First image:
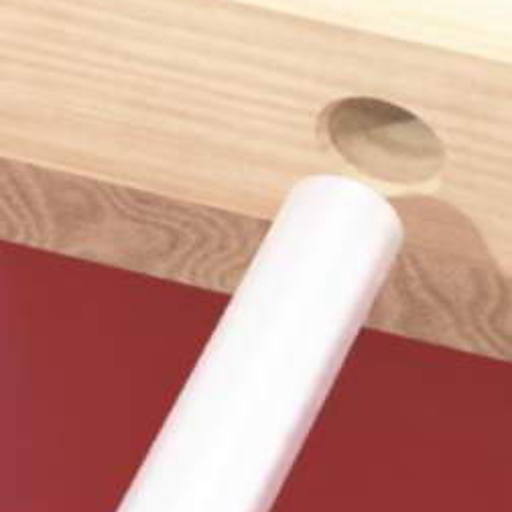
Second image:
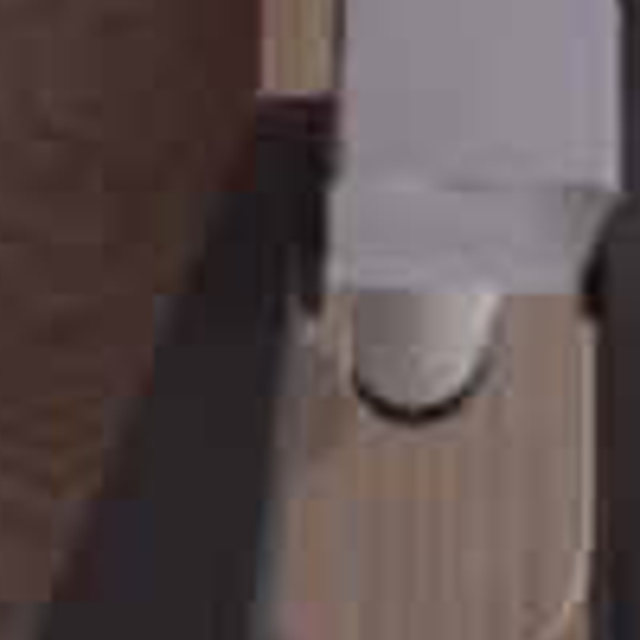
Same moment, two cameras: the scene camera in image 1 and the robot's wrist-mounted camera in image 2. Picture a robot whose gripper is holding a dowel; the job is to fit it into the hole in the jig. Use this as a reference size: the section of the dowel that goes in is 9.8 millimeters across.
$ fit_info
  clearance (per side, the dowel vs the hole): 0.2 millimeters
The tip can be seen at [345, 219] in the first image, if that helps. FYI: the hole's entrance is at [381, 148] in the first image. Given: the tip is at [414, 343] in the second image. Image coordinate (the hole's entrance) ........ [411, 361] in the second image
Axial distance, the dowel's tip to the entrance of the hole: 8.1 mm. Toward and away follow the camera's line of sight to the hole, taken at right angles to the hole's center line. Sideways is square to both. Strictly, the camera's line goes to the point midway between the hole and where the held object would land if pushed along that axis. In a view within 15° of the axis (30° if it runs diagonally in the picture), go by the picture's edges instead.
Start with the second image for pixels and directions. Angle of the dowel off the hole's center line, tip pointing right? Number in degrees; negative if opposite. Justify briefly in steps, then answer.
Tip at [414, 343]
50 mm back along its center line: [446, 190]
If it were straight, that would be at [446, 190]
The difference has a component of 0.0 px right
At about 17.08 px/mm, that's 0.0 / 17.08 = 0.0 mm
Its rear end leans asin(0.0 / 50) = 0° that way
Answer: 0
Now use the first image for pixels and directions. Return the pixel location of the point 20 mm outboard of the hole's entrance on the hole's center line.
[288, 328]
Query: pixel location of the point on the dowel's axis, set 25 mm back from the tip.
[221, 459]
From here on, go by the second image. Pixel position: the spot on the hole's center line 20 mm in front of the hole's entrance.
[422, 313]
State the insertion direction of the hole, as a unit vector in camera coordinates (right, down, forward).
[-0.04, 0.23, 0.97]
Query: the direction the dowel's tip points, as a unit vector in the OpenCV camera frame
[-0.04, 0.23, 0.97]
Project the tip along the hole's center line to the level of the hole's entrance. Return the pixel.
[410, 361]
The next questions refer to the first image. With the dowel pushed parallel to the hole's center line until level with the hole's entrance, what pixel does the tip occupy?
[381, 148]
